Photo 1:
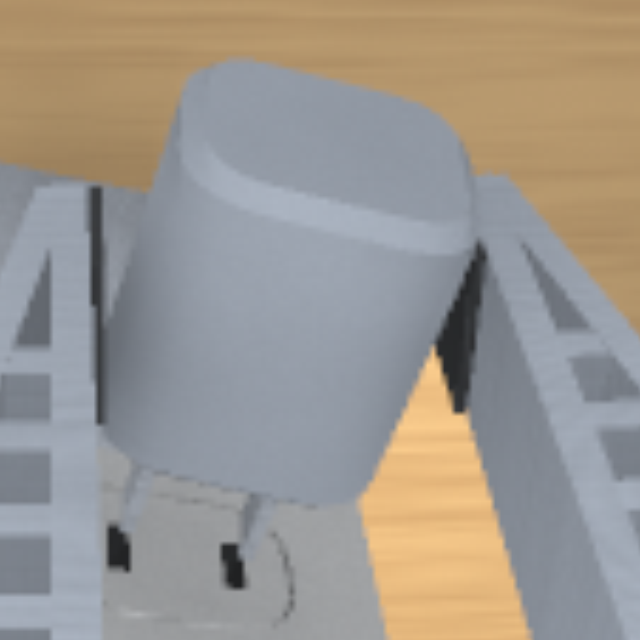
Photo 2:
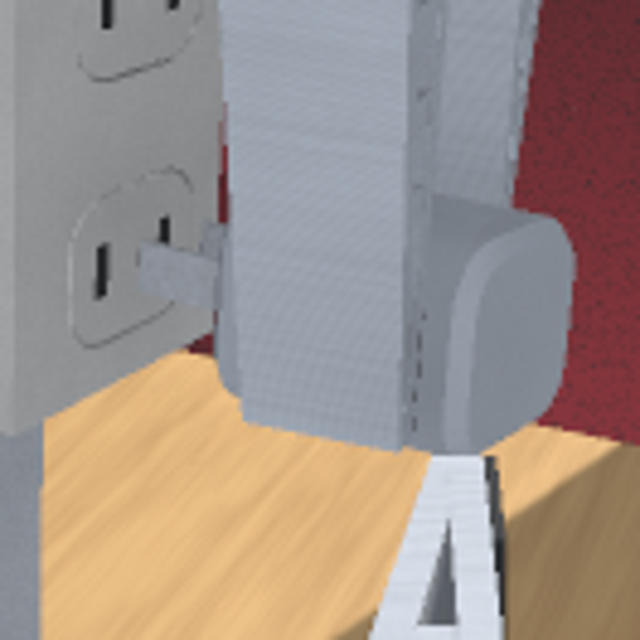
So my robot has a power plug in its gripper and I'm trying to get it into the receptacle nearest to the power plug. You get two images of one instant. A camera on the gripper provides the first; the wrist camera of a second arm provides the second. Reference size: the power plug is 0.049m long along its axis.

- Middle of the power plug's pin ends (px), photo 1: (186, 527)
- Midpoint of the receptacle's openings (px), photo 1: (176, 556)
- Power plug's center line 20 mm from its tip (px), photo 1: (244, 383)
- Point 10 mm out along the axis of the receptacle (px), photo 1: (203, 486)
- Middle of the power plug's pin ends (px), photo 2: (171, 254)
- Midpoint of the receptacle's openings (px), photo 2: (133, 257)
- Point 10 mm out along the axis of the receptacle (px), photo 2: (197, 277)
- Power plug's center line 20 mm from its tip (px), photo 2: (305, 287)
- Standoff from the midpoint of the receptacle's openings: 5.5 mm
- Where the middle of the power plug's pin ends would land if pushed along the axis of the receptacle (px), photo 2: (136, 243)
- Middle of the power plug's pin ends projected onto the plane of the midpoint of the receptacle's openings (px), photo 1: (171, 566)
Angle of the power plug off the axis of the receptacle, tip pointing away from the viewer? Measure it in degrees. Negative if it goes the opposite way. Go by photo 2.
1
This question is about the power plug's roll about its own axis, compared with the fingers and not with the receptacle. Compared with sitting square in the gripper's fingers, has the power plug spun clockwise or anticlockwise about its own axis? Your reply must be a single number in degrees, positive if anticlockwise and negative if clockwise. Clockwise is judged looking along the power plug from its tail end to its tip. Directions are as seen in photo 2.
-6
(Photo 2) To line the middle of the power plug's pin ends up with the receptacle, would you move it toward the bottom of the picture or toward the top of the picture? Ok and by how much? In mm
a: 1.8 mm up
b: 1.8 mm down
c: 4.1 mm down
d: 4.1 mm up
b
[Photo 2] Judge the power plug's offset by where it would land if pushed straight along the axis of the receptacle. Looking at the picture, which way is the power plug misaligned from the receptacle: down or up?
Up
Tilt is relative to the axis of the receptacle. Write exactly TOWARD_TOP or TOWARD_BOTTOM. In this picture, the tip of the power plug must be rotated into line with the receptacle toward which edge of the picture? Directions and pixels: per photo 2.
TOWARD_TOP
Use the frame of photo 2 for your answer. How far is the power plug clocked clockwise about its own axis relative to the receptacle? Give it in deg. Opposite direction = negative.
5
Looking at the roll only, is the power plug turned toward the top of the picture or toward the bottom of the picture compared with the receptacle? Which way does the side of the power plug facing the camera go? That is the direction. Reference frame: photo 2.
Up
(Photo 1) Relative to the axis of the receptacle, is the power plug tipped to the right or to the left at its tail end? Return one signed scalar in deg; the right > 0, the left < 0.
1
